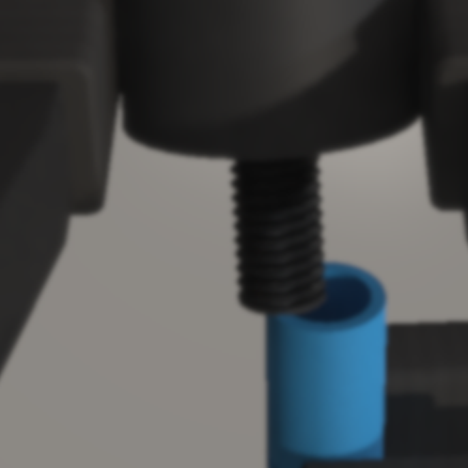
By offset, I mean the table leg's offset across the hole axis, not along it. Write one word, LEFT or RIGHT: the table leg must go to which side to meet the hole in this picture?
RIGHT
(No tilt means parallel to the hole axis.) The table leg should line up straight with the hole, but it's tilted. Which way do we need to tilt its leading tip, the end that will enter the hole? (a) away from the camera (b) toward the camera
a
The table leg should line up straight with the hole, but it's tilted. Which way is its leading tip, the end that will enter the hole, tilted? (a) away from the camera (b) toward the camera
b
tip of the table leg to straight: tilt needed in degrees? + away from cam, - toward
+14°
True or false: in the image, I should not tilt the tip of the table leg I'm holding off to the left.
False
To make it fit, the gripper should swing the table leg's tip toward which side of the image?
Left
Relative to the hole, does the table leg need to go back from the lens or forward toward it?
Back from the lens, 8 mm.
